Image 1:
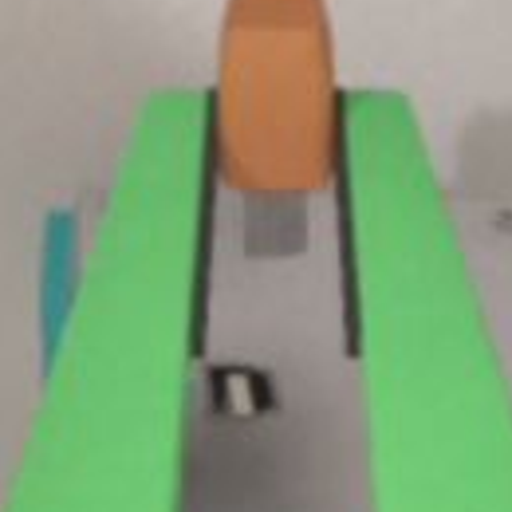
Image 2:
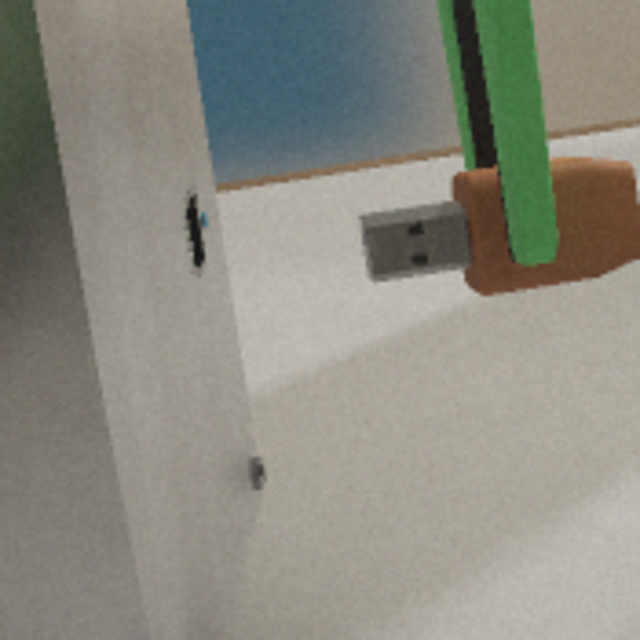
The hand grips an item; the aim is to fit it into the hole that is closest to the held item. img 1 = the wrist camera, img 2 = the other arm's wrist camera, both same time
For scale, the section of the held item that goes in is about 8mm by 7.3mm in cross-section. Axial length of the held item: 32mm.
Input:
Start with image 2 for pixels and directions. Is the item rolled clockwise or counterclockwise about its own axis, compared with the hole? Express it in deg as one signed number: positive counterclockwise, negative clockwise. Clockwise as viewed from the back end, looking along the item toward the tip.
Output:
-9
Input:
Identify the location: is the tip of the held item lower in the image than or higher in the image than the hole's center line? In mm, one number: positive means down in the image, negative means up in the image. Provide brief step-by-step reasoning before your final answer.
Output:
Tip at (366, 249), hole at (194, 233)
Gap along the axis ≈ 20.4 mm
Pushed straight in, it lands at (197, 269)
Its miss has a component of 35.8 px down in the image
Scale that way ≈ 8.29 px/mm
Offset = 35.8 / 8.29 = 4.3 mm
Answer: 4.3
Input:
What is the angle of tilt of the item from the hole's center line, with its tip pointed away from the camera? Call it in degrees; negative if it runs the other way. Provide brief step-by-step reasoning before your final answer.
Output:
If it were straight, the item would be seen about 86° from end-on
It's seen about 95° from end-on
Its back end leans 95 - 86 = 9° farther from the camera, so its tip points closer to the camera
Answer: -9
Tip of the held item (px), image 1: (275, 239)
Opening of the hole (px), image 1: (241, 390)
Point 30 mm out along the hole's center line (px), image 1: (280, 193)
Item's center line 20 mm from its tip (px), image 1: (275, 99)
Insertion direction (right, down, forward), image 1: [-0.16, 0.88, 0.45]
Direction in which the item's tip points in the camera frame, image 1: [0.00, 0.88, 0.47]
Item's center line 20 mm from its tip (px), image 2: (530, 224)
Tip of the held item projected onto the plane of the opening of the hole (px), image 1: (249, 367)
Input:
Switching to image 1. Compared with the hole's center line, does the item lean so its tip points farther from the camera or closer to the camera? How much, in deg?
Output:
2° farther
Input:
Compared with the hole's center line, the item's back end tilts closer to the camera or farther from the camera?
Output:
Closer
